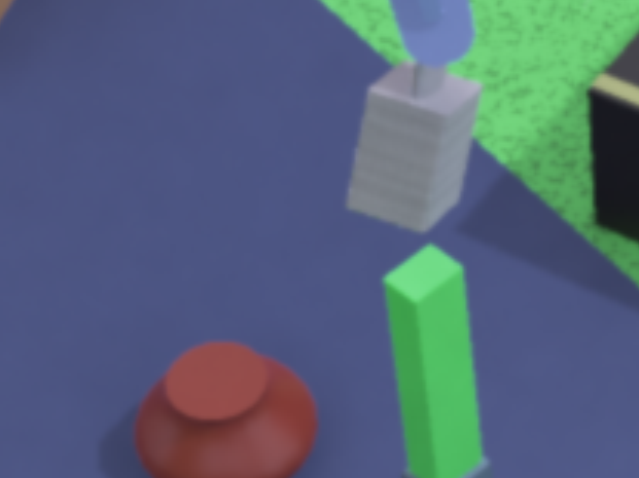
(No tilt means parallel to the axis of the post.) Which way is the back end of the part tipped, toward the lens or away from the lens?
Away from the lens

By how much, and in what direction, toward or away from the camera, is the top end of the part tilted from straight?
21° away from the camera

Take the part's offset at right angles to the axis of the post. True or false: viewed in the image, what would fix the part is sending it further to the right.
True

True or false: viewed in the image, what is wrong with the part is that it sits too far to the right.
False

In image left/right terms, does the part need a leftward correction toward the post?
No

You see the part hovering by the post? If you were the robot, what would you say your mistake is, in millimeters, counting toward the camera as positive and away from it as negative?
-4.6 mm

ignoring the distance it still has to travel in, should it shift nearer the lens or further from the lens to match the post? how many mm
nearer the lens, 4.6 mm

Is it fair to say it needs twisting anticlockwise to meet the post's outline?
No

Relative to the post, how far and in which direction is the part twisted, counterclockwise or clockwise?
It's twisted 25° counterclockwise.

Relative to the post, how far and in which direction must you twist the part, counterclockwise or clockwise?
Twist it 25° clockwise.

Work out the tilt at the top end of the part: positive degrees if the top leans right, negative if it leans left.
+17°
